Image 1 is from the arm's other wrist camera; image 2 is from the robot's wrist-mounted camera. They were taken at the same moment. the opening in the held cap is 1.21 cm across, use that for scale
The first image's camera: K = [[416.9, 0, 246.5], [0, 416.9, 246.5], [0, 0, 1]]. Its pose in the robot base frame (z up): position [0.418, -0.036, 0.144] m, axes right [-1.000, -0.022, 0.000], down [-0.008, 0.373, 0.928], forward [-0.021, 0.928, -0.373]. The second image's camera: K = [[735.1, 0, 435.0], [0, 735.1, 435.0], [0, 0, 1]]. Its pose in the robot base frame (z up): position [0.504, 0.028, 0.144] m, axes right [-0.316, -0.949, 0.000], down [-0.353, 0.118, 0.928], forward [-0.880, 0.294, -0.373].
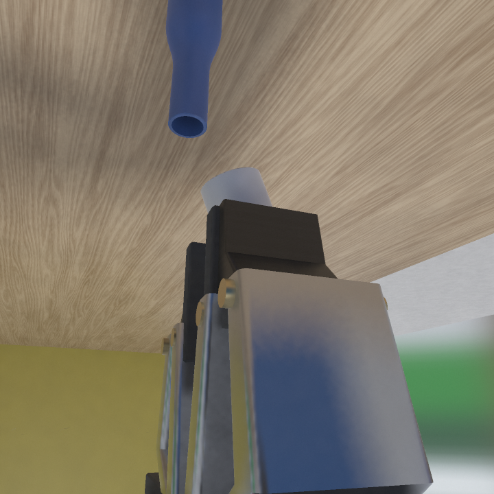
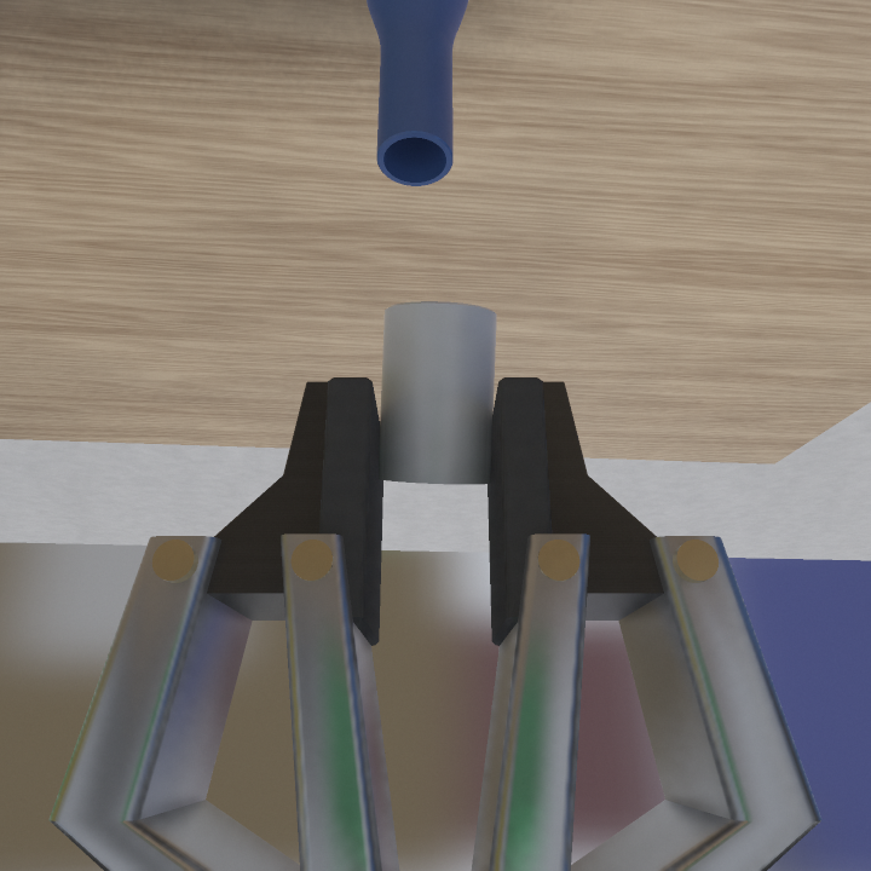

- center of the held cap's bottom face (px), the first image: (230, 182)
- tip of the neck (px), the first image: (187, 126)
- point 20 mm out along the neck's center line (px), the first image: (183, 193)
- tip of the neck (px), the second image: (415, 161)
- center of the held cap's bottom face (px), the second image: (440, 311)
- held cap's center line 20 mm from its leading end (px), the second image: (435, 456)
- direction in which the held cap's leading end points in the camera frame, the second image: [0.04, -1.00, 0.01]
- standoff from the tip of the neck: 17 mm
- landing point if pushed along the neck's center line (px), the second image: (440, 214)
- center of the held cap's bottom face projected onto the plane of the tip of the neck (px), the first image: (231, 127)
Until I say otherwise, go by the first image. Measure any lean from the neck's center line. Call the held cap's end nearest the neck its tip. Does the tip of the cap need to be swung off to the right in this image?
Yes.
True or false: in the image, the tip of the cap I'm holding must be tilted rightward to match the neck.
True
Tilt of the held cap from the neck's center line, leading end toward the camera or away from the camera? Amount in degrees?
toward, 8°
